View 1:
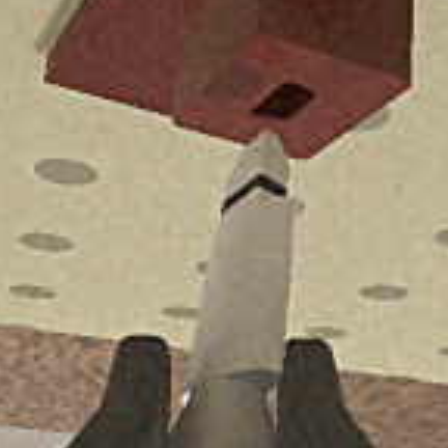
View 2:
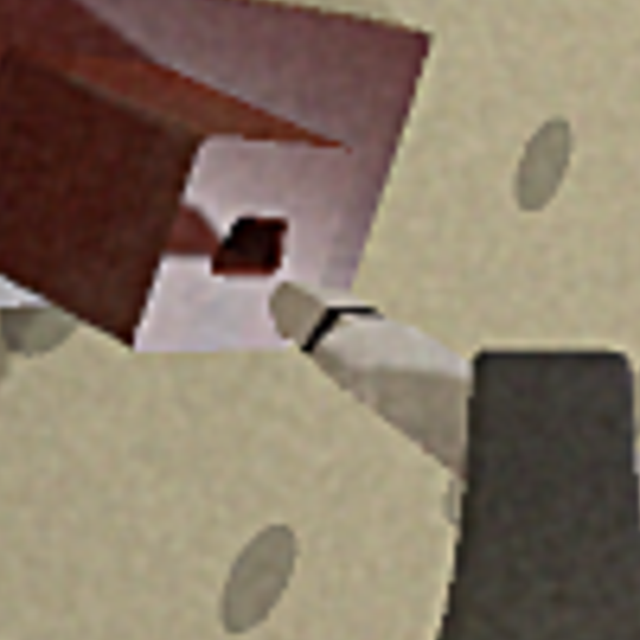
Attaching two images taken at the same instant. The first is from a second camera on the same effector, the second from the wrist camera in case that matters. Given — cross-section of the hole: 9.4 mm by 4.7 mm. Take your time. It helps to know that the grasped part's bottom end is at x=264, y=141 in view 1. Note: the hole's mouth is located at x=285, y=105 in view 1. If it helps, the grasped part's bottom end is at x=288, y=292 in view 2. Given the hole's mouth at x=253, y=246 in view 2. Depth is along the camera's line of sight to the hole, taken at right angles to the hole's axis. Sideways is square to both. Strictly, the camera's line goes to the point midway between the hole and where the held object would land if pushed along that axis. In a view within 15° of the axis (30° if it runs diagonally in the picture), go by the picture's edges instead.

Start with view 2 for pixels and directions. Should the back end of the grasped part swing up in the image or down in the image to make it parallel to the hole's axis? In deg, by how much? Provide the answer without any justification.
6 degrees up
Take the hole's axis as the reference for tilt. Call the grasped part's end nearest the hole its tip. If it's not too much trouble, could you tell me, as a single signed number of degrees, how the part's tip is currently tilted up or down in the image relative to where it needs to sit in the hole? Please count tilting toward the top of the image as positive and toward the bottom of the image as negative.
+6°
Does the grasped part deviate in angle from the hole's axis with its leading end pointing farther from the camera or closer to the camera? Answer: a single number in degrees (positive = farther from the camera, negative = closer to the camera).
2
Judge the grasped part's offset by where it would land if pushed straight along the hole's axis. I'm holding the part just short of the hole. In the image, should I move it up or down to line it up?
up
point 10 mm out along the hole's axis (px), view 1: x=280, y=186
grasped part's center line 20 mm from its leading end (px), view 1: x=241, y=304
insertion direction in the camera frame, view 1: [0.08, -0.97, 0.23]
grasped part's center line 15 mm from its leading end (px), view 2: x=410, y=376
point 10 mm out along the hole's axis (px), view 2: x=338, y=288
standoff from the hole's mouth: 5 mm
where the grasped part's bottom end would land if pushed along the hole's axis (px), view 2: x=246, y=271
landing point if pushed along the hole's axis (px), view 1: x=267, y=101
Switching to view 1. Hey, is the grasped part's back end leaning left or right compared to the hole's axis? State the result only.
left
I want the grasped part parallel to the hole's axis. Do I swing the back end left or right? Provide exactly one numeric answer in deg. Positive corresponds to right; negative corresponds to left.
4
